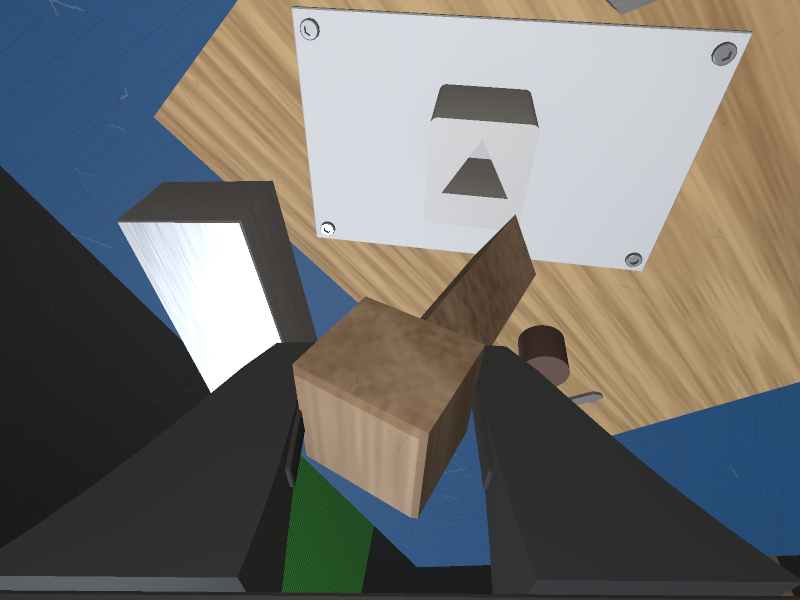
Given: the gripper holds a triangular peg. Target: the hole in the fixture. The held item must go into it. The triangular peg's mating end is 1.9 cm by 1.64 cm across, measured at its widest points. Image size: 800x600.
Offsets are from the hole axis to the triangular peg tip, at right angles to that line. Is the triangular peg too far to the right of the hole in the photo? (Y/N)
Y
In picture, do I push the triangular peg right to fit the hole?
No
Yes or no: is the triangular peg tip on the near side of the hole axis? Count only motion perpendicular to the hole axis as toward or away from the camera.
no
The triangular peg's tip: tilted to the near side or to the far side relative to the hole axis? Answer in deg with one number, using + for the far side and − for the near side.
6
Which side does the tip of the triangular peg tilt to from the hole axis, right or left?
right
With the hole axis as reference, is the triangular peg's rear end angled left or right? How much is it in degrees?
21° left
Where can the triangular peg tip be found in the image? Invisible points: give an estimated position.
(508, 248)
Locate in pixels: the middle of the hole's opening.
(476, 178)
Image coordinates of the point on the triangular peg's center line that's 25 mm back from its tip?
(473, 293)
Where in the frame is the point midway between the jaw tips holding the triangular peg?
(391, 351)
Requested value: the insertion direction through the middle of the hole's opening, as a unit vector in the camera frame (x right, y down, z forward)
[0.15, -0.64, 0.75]
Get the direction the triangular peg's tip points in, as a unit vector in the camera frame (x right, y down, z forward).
[0.51, -0.52, 0.69]
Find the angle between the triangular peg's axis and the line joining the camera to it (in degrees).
33
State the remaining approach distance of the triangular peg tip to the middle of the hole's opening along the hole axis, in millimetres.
11 mm
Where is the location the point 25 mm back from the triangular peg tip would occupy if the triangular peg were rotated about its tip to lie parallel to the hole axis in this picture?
(511, 304)
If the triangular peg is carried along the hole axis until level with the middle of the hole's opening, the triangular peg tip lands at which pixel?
(507, 229)
